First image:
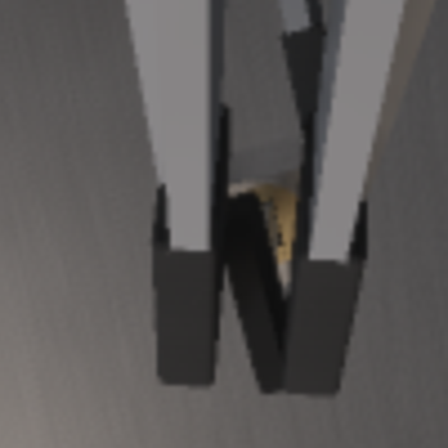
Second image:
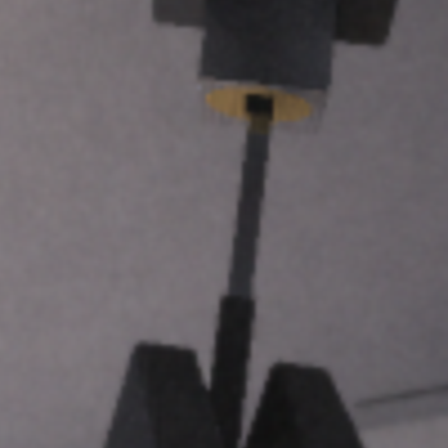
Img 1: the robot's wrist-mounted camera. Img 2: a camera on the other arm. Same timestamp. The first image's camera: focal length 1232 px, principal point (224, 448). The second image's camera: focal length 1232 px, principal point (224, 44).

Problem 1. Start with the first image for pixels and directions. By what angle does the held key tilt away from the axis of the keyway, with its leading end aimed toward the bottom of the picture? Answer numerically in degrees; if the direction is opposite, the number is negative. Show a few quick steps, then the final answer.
Leading end at (267, 220)
30 mm back along its center line: (260, 283)
If it were straight, that would be at (262, 279)
The difference has a component of 4.0 px toward the bottom of the picture
At about 7.44 px/mm, that's 4.0 / 7.44 = 0.5 mm
Its back end leans asin(0.5 / 30) = 1° that way, so its leading end points toward the top of the picture
=> -1

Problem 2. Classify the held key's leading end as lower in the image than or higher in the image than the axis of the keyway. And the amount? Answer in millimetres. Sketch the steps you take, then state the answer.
Leading end at (267, 220), keyway at (267, 225)
Gap along the axis ≈ 1.8 mm
Pushed straight in, it lands at (268, 217)
Its miss has a component of 8.3 px toward the top of the picture
Scale that way ≈ 6.43 px/mm
Offset = 8.3 / 6.43 = 1.3 mm
=> 1.3 mm higher
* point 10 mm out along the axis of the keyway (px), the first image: (265, 243)
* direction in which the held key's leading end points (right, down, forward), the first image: [0.06, -0.44, 0.90]
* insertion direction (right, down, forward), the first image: [0.05, -0.42, 0.90]
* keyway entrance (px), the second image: (258, 104)
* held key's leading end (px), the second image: (260, 116)
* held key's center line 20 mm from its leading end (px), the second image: (240, 287)
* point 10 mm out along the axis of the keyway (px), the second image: (250, 186)
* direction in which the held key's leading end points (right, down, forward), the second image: [0.12, -0.93, 0.34]
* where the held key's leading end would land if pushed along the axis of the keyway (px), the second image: (262, 101)
